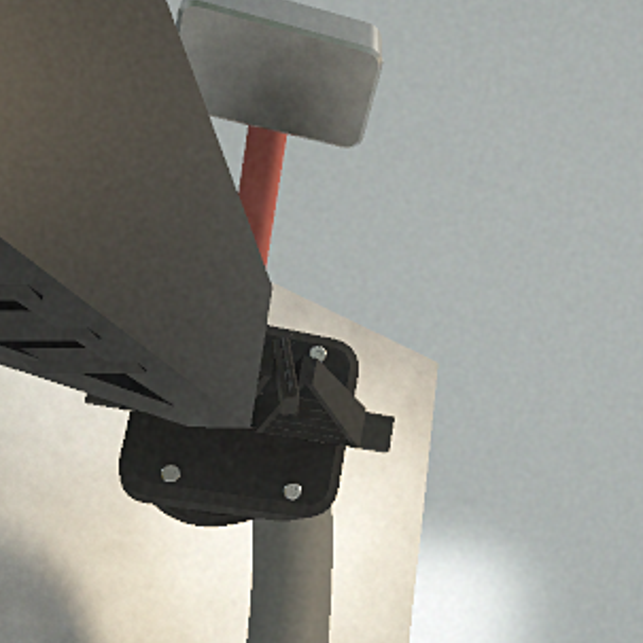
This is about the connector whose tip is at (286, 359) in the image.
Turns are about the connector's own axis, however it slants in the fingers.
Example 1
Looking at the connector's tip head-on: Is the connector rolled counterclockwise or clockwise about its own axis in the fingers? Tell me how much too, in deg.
19.1° counterclockwise
